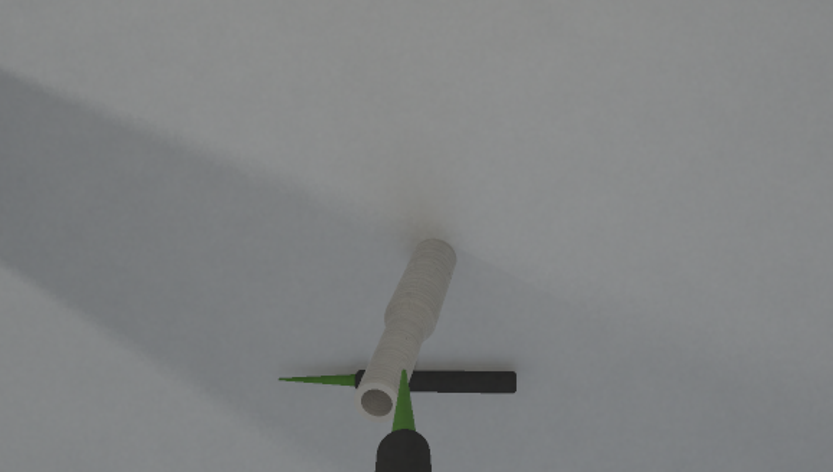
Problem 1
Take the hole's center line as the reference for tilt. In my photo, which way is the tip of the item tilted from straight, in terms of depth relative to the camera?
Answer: Away from the camera
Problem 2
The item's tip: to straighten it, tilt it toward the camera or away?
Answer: Toward, by 17°.
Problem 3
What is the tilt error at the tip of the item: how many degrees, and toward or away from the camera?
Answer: 17° away from the camera
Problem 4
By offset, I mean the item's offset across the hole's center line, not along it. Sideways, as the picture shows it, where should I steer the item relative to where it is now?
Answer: Further left
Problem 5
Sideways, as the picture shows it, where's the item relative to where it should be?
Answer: Too far right
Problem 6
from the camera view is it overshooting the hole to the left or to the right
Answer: to the right
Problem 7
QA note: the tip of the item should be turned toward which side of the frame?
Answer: Right
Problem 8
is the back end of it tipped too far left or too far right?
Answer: right
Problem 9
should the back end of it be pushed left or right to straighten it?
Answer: left
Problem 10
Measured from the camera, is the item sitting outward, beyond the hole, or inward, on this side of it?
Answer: Inward
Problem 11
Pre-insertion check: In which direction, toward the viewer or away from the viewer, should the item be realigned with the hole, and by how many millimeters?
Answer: Away from the viewer, 33.9 mm
